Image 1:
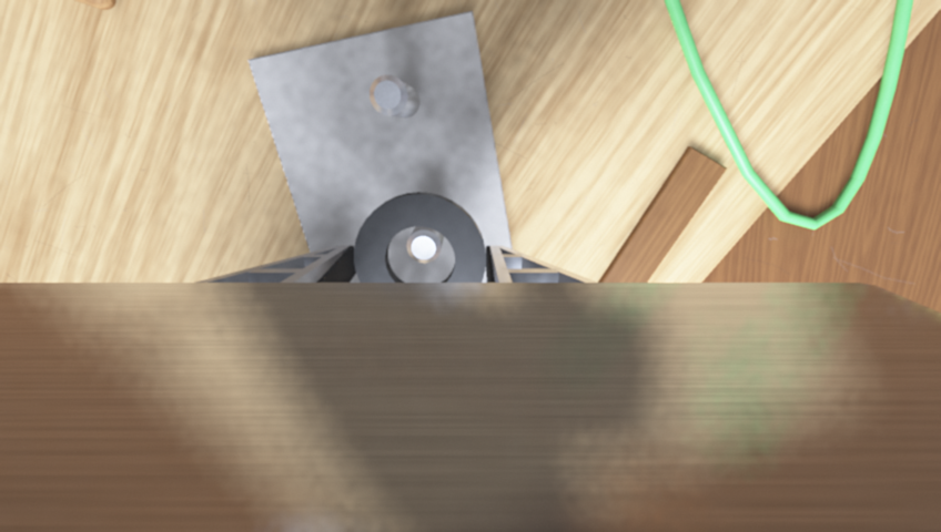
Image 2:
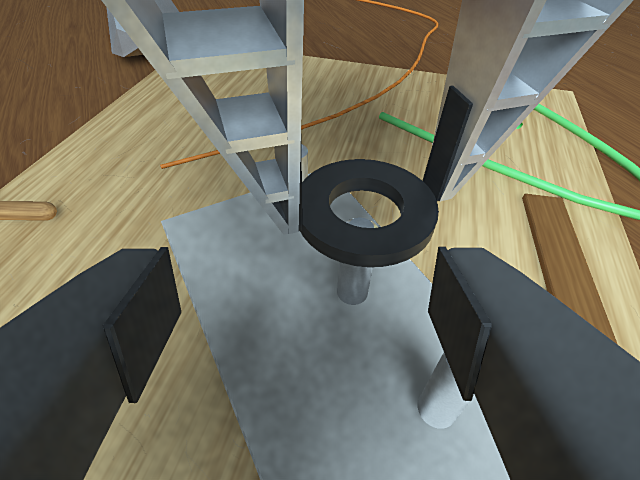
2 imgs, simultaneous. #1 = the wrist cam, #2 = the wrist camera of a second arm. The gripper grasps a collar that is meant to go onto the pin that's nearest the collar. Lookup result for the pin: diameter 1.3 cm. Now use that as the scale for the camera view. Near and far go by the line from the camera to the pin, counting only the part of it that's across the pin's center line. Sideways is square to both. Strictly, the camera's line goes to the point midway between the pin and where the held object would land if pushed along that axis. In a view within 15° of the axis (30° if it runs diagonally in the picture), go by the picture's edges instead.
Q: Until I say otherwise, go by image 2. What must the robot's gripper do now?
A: It's lined up and straight, so guide it straight on.
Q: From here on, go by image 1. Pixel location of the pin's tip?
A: [423, 248]
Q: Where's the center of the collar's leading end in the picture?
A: [421, 255]
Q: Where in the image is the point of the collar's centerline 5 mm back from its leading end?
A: [420, 260]
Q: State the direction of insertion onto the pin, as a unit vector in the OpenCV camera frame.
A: [0.00, -0.31, 0.95]
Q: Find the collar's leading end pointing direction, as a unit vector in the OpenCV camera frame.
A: [0.00, -0.31, 0.95]
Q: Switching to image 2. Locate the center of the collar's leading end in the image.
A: [364, 214]
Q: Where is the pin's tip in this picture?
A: [361, 226]
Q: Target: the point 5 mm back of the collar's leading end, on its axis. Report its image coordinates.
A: [366, 202]
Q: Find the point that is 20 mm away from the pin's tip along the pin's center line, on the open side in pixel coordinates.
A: [367, 180]
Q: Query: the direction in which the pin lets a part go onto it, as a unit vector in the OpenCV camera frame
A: [-0.02, 0.68, 0.73]
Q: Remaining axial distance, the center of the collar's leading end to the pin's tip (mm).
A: 7 mm
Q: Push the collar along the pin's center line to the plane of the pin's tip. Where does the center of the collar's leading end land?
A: [362, 228]
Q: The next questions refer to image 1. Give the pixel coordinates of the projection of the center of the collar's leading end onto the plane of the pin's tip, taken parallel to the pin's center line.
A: [423, 250]
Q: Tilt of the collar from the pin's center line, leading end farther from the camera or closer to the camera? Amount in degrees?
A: 0°
